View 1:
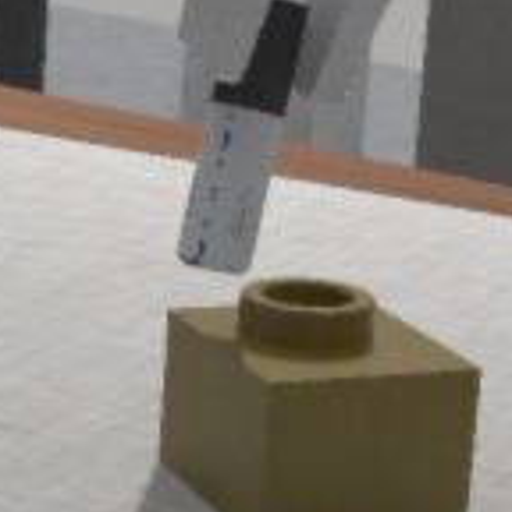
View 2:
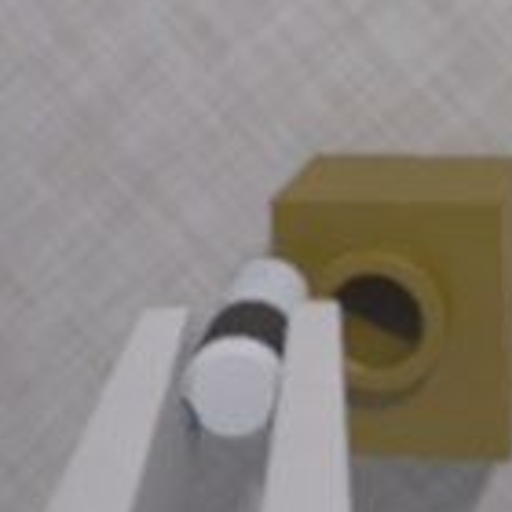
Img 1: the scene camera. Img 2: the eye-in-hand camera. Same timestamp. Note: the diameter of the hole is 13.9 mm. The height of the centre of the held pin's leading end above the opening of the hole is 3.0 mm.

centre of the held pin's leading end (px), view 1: (211, 270)
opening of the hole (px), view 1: (308, 294)
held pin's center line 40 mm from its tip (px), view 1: (270, 8)
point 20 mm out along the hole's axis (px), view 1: (318, 164)
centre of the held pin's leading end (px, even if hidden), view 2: (267, 297)
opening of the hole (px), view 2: (373, 323)
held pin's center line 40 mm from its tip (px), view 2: (236, 387)
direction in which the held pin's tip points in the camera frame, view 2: [-0.06, 0.01, 1.00]
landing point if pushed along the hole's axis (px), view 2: (274, 289)
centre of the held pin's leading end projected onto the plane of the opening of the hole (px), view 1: (209, 289)

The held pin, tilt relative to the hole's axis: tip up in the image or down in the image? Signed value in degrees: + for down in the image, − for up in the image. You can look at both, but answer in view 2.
9

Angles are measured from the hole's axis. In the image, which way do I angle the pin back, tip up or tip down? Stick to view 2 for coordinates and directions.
Tip up

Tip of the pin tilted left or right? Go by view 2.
Left

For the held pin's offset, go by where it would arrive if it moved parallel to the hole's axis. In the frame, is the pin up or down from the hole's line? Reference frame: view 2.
It's up from the line in the frame.

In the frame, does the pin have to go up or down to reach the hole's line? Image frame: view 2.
It has to go down in the frame.
